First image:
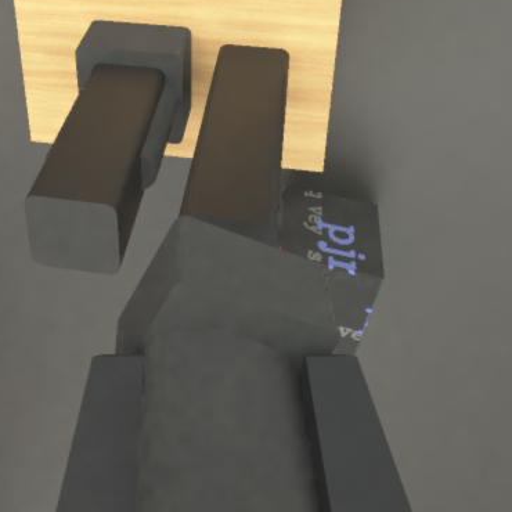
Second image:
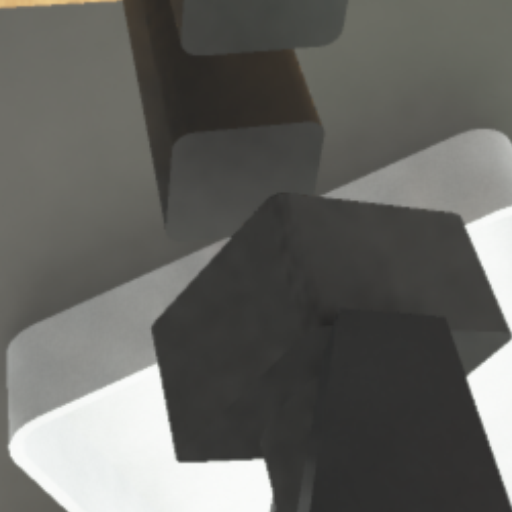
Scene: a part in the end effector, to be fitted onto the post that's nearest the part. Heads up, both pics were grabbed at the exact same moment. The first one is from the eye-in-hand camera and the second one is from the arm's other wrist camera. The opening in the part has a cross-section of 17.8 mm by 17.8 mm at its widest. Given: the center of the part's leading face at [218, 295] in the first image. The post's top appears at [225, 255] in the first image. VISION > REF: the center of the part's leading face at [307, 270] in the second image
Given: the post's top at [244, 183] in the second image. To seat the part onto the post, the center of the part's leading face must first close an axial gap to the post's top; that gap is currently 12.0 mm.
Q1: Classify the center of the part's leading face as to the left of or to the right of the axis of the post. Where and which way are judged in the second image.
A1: right
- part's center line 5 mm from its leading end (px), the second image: [321, 317]
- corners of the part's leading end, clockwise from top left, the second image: [273, 188], [467, 212], [334, 336], [143, 330]
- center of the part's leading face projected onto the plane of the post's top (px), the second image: [279, 181]

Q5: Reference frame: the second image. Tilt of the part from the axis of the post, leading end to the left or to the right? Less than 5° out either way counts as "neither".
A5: neither

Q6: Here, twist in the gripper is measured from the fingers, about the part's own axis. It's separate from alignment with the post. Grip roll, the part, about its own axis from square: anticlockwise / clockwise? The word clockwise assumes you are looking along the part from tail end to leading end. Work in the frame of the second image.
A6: clockwise

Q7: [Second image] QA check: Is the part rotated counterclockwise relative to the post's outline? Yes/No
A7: No

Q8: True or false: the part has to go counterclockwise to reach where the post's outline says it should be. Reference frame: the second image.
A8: True.

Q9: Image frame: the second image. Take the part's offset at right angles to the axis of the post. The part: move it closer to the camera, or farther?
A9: Closer

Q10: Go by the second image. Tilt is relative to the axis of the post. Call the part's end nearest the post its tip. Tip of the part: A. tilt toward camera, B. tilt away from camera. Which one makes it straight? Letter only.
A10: B

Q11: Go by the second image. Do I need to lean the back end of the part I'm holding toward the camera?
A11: Yes.
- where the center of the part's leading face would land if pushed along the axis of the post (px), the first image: [227, 238]
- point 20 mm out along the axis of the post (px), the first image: [209, 357]
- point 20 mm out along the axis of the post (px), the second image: [289, 344]
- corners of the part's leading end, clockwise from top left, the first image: [178, 211], [327, 265], [253, 369], [114, 324]
